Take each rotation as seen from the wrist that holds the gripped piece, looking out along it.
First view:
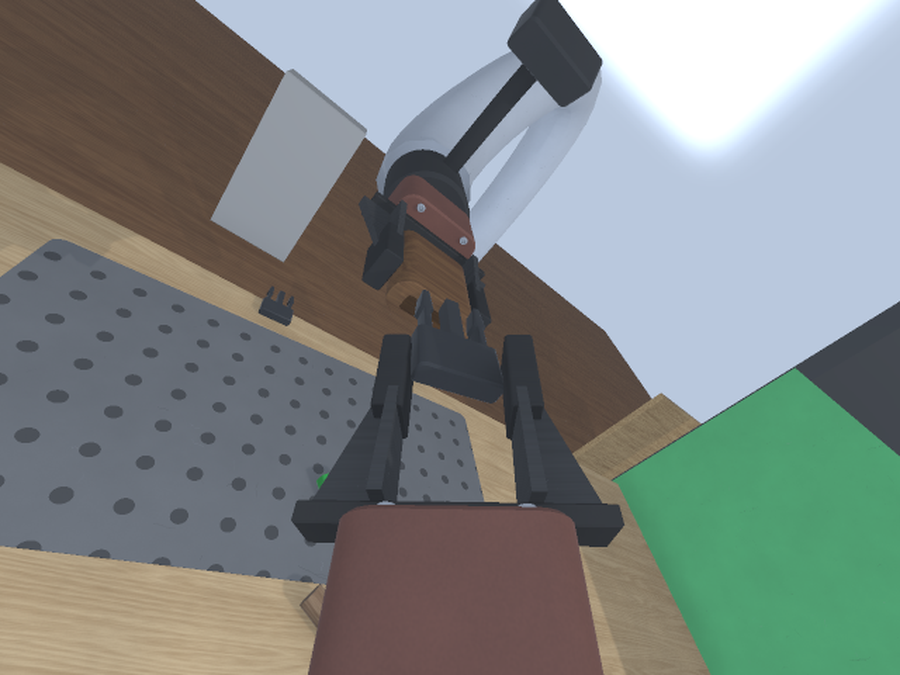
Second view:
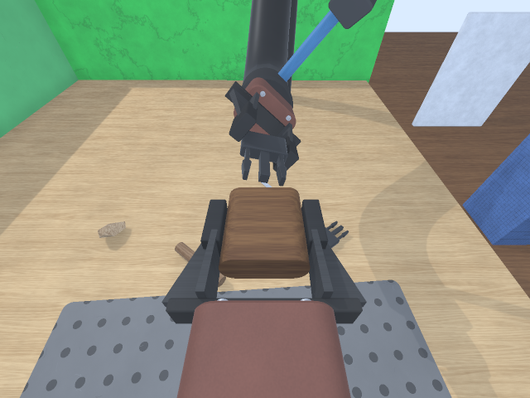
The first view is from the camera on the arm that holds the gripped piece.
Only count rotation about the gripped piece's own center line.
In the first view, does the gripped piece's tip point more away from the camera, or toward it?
away

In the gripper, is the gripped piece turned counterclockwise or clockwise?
clockwise

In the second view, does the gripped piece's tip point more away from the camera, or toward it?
toward

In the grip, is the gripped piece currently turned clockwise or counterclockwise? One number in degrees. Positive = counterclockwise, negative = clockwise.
-27.7
